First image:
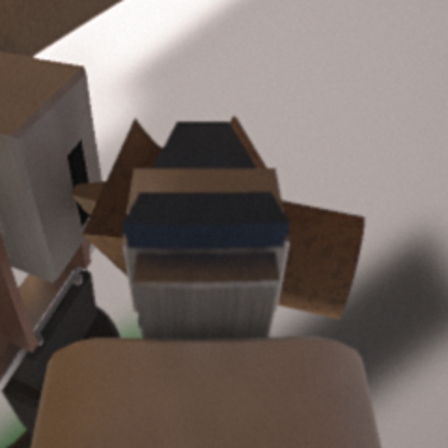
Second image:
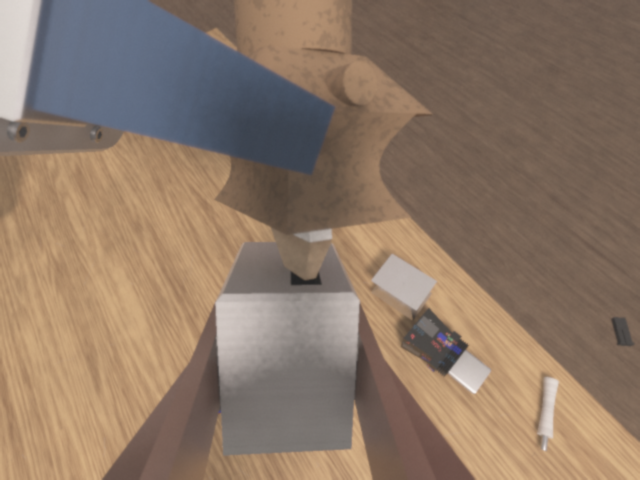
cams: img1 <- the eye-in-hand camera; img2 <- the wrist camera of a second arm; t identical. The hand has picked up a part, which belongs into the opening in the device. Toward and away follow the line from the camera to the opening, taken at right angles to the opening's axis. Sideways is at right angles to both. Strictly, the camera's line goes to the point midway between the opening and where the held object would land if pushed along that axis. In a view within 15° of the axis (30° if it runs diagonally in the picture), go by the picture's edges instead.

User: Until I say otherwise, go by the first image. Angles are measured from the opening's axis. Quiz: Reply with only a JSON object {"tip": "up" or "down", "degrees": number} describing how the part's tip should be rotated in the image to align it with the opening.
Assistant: {"tip": "down", "degrees": 2}

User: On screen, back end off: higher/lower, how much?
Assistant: Lower, 2°

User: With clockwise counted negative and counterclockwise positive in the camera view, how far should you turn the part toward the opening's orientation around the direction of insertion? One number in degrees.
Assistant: -25°

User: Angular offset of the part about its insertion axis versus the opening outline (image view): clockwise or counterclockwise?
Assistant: counterclockwise

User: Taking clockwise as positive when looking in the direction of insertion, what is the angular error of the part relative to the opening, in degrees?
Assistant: -25°

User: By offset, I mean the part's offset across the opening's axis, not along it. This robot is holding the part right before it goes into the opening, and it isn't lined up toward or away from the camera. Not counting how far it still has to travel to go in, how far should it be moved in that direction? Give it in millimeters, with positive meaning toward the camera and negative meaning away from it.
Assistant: +2.1 mm

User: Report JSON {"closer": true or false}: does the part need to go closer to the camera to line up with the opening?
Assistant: {"closer": true}

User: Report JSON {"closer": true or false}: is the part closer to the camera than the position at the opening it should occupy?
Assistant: {"closer": false}

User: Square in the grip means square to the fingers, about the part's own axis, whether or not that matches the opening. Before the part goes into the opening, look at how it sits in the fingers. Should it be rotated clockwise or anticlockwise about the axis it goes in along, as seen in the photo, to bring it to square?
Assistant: It should be rotated clockwise.

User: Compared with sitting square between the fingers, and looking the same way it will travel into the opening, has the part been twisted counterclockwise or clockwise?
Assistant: counterclockwise

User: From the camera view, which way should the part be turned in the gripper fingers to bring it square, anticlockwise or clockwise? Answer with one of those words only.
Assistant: clockwise

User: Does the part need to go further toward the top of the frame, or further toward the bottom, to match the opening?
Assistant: Further toward the top

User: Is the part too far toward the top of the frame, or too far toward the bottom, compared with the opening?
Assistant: Too far toward the bottom
